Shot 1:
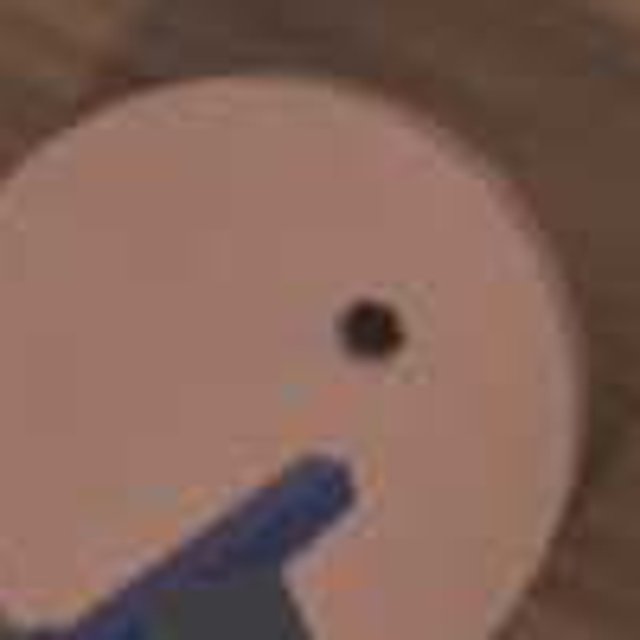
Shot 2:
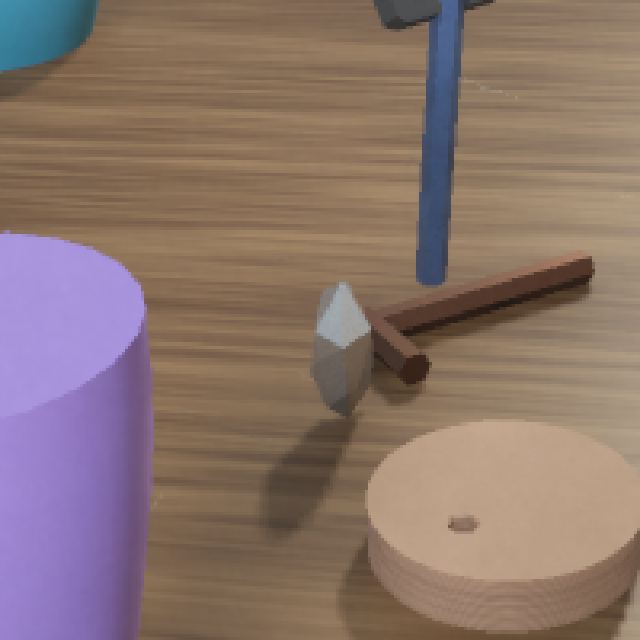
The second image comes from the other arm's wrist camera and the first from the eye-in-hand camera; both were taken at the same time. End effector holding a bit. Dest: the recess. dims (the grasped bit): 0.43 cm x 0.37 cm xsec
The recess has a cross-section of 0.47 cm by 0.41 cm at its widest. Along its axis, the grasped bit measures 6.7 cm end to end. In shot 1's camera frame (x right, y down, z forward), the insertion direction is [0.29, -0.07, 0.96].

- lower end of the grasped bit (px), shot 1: [322, 489]
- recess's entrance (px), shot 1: [369, 333]
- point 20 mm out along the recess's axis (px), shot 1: [317, 373]
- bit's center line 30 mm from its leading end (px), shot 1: [163, 611]
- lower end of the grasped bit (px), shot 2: [430, 281]
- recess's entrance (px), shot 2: [463, 523]
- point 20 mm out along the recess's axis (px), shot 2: [462, 411]
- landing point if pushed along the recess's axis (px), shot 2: [433, 514]
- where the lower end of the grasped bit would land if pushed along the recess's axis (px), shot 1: [423, 391]
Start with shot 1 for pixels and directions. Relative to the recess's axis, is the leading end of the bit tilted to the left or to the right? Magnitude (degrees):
right, 5 deg
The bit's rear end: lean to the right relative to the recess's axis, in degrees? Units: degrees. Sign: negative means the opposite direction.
-5
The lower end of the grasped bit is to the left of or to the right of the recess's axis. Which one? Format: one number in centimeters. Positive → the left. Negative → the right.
-0.36
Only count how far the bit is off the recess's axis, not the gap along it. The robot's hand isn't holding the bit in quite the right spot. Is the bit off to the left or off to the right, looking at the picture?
It's off to the right.
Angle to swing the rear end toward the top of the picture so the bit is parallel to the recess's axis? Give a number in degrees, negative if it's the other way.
2
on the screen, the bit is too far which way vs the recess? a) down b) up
a
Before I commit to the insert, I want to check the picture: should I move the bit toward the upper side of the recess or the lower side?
Move it toward the upper side in the picture.
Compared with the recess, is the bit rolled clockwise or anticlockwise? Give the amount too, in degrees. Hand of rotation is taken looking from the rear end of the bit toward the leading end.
clockwise, 2 deg
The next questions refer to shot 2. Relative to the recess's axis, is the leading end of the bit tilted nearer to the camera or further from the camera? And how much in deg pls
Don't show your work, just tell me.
nearer, 3 deg
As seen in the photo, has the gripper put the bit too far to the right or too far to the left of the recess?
It has put it too far to the left.
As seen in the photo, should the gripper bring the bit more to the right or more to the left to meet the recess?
It should bring it more to the right.
